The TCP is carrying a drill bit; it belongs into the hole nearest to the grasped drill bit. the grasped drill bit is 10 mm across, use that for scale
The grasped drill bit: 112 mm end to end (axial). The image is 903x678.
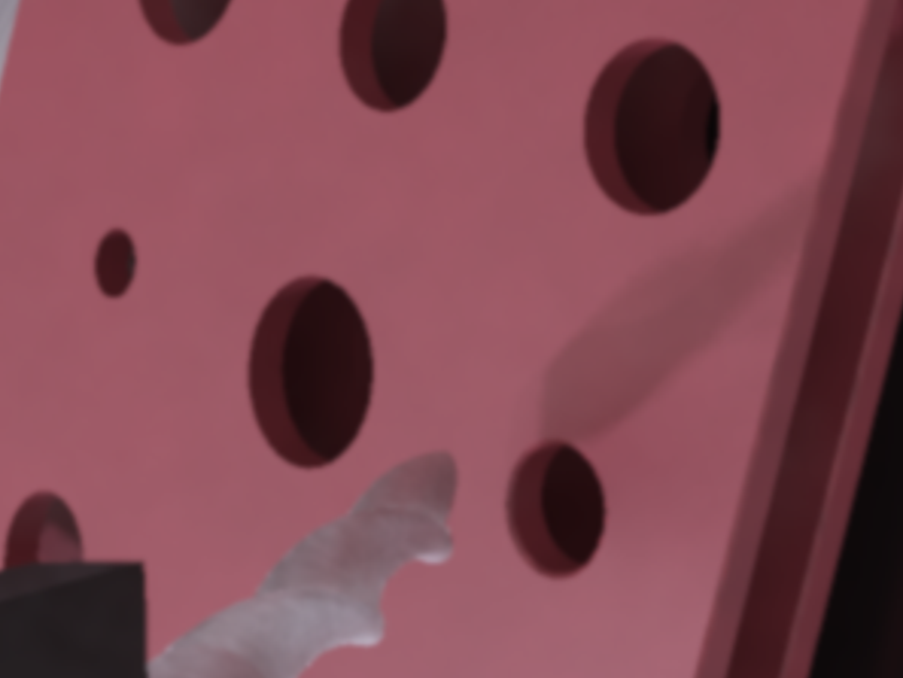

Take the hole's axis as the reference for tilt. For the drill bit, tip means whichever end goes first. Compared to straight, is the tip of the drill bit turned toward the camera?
No

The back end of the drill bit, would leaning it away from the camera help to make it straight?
Yes

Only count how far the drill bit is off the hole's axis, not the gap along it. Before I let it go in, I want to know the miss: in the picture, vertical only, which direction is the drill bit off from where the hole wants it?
Up

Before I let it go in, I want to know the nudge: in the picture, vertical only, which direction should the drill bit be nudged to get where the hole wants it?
Down

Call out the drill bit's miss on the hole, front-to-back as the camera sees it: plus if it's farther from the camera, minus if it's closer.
+8.9 mm

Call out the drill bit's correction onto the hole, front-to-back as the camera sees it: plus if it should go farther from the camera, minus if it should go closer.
-8.9 mm

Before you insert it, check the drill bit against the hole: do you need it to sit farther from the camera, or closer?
Closer

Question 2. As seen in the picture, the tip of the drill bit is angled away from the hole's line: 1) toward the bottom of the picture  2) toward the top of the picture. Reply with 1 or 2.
2
